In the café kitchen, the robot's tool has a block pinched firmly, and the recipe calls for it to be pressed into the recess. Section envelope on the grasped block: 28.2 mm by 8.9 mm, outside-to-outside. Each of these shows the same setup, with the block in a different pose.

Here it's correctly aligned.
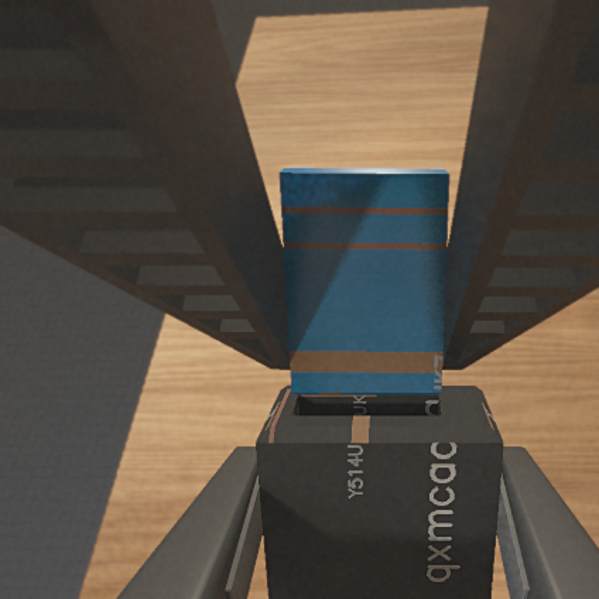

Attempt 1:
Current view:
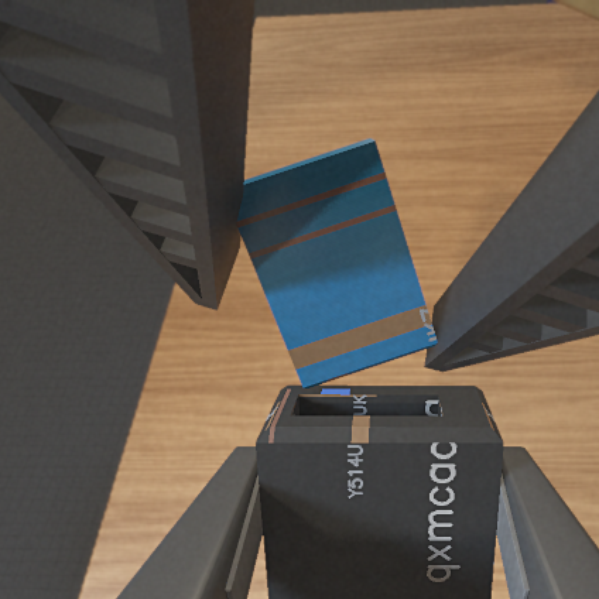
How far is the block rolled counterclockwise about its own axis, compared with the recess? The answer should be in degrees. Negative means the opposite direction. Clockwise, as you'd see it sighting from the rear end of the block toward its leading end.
5

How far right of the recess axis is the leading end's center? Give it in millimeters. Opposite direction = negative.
0.6

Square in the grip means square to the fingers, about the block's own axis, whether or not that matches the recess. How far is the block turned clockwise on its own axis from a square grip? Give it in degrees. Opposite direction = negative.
1
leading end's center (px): [370, 361]
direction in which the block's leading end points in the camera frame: [0.30, 0.90, 0.30]
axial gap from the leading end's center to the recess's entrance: 6.8 mm

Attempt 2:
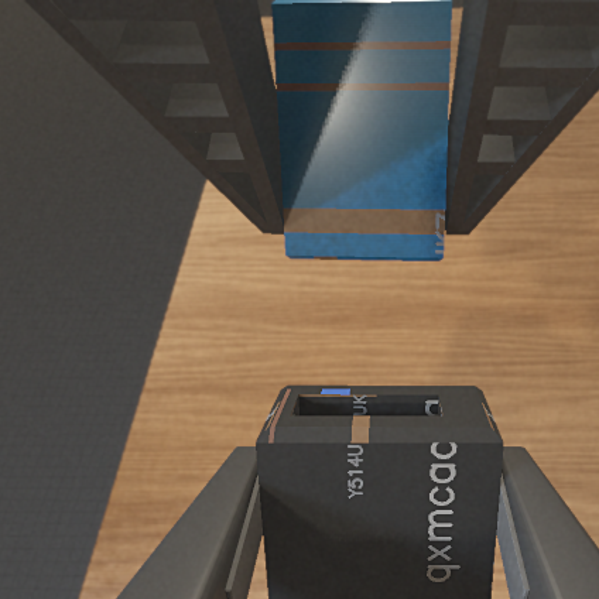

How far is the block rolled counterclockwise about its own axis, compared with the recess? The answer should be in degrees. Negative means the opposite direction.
-5

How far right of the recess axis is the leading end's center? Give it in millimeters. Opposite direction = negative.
0.1

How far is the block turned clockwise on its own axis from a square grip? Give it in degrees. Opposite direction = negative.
5
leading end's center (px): [366, 257]
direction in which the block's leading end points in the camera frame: [-0.01, 0.96, 0.30]
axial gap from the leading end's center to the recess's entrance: 29.2 mm

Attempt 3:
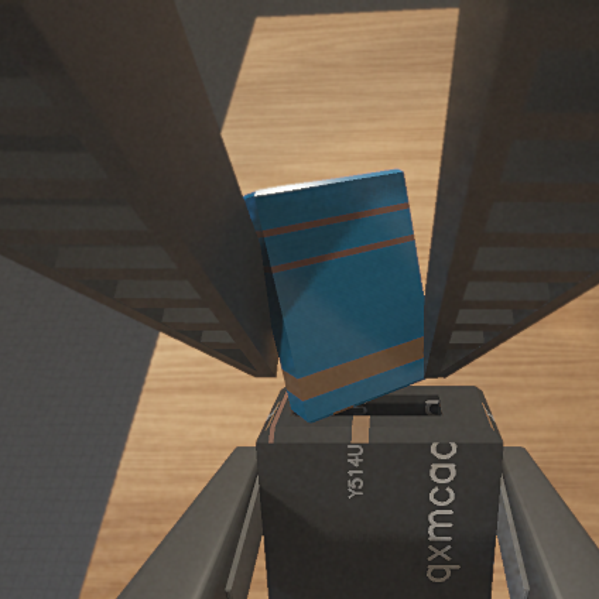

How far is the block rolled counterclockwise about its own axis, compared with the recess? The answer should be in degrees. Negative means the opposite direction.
30

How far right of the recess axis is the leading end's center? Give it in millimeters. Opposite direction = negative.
-0.2

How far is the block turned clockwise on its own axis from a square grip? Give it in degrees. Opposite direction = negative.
-30
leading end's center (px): [366, 394]
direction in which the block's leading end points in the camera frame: [0.17, 0.95, 0.26]
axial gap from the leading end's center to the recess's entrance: 2.4 mm

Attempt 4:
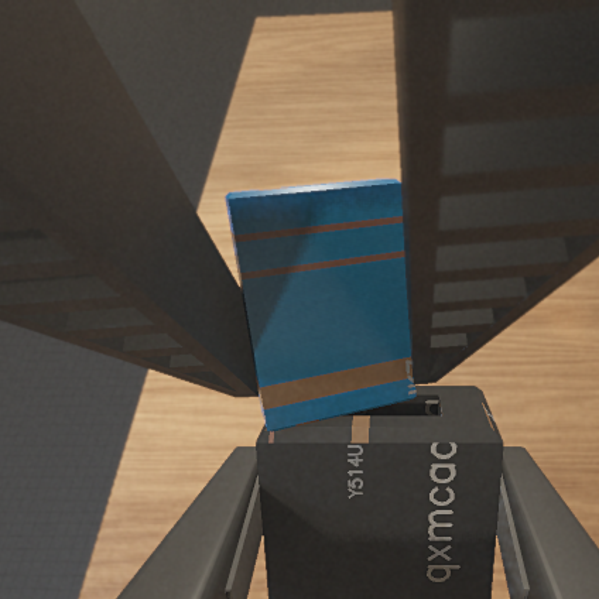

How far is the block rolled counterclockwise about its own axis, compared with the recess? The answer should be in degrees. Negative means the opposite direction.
20

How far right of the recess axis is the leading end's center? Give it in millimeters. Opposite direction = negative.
-5.5

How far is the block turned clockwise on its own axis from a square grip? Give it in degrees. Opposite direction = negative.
-20
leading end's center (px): [339, 407]
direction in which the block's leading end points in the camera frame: [0.08, 0.95, 0.31]
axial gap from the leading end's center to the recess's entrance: 1.3 mm

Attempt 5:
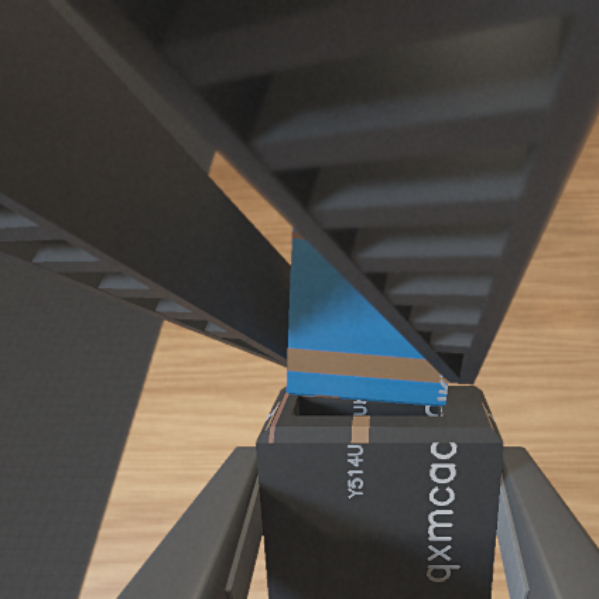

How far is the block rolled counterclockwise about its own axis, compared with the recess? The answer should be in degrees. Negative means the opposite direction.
0

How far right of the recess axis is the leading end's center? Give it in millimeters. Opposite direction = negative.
-0.2

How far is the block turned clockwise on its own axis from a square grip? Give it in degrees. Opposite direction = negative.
-26
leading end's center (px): [366, 392]
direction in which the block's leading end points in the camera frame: [-0.09, 0.95, 0.30]
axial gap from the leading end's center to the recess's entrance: 5.3 mm

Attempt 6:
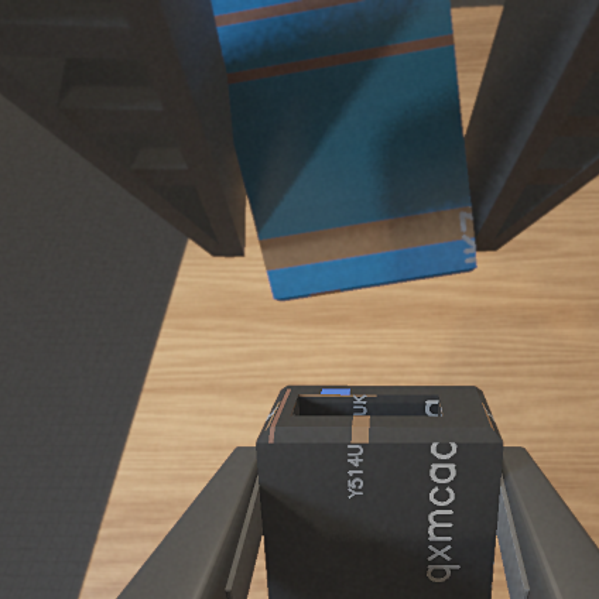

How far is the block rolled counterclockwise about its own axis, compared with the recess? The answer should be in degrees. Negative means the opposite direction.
0

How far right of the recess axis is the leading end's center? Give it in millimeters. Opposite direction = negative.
1.5

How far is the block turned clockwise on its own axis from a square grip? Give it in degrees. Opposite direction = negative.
7
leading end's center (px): [376, 279]
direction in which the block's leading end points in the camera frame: [0.16, 0.92, 0.37]
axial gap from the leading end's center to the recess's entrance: 29.7 mm

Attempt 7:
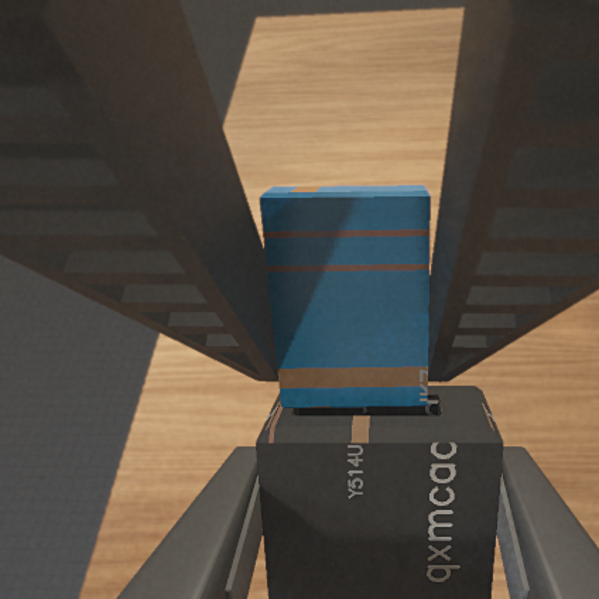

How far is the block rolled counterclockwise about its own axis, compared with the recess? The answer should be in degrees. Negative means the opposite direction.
0

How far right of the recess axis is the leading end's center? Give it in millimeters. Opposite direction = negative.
-2.3

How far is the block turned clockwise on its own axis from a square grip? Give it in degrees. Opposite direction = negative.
0
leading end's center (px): [355, 397]
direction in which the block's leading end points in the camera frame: [0.01, 0.92, 0.39]
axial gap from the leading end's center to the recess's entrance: 0.7 mm
